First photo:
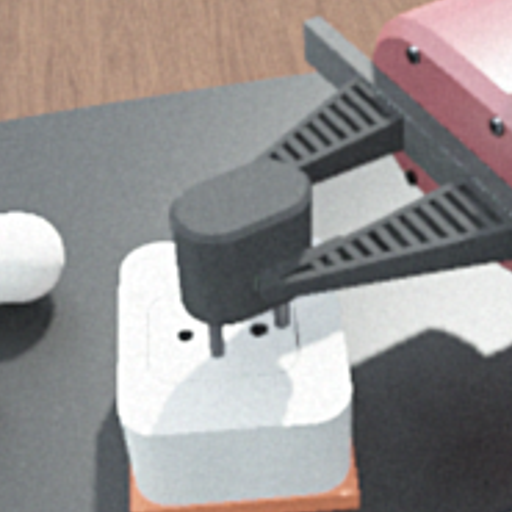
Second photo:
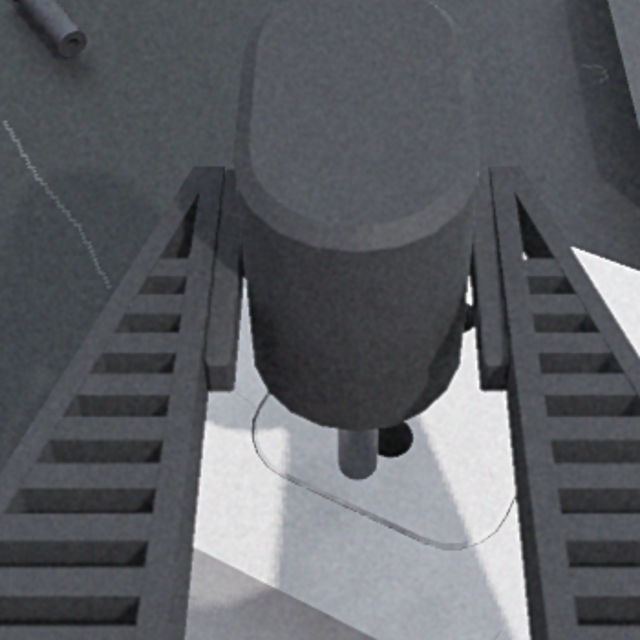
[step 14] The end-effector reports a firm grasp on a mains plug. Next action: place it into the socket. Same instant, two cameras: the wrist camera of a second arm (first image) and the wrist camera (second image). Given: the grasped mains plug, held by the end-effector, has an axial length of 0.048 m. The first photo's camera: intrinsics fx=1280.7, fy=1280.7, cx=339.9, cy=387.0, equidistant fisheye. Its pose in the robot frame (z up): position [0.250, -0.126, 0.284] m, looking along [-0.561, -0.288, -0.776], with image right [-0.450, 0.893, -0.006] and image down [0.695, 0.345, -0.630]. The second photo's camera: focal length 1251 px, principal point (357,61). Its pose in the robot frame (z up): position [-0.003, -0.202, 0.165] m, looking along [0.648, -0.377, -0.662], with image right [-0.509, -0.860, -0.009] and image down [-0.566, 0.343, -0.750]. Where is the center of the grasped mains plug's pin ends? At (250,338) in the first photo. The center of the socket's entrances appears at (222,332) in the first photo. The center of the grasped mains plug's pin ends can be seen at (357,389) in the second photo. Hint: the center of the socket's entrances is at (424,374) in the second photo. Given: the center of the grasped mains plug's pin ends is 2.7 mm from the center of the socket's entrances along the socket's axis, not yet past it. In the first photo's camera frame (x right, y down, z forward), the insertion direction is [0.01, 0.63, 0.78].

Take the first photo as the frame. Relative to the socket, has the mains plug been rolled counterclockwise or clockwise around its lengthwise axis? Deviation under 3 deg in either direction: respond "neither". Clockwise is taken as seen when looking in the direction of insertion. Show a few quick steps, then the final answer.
Across its lower end, its midline runs from (210,357) to (289,321)
Matched to the socket, that would run from (204,342) to (295,335)
So it's rolled about 27° counterclockwise
Final answer: Counterclockwise
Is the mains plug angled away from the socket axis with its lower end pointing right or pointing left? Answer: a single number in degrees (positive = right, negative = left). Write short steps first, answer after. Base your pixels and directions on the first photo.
Lower end at (250,338)
30 mm back along its center line: (244,253)
If it were straight, that would be at (242,255)
The difference has a component of 2.1 px right
At about 4.23 px/mm, that's 2.1 / 4.23 = 0.5 mm
Its top leans asin(0.5 / 30) = 1° that way, so its lower end points left
Final answer: -1
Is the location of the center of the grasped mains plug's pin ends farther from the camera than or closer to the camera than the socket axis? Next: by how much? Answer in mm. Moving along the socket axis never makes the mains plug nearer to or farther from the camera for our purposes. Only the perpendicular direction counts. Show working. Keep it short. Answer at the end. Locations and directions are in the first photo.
The first photo: lower end at (250,338), socket at (222,332)
The second photo: lower end at (357,389), socket at (424,374)
Let g be the gap along the axis, d the offset away from the first photo's camera, and s the offset to the right in the first photo
s ≈ 7.0 mm
In the first photo it looks -2.4 mm out along the axis: 0.67 g + 0.74 d - 0.01 s = -2.4
In the second photo it looks -7.7 mm across the axis (right is positive): 0.94 d - 0.35 s = -7.7
Solving: g = 2.7 mm, d = -5.6 mm
Final answer: Closer, 5.6 mm
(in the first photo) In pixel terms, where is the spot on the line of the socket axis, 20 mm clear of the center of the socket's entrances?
(216,278)
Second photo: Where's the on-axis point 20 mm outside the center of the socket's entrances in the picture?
(429,267)
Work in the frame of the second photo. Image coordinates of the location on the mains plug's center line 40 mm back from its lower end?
(356,153)
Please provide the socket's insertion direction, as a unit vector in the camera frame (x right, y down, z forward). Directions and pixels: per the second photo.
[0.01, 0.75, 0.66]
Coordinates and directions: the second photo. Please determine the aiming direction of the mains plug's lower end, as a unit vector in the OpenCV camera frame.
[0.00, 0.74, 0.68]
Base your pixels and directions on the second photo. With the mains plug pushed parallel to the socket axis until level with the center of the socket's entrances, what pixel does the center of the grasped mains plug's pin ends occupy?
(357,402)
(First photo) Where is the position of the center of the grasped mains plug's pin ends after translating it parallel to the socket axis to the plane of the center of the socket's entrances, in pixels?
(250,345)
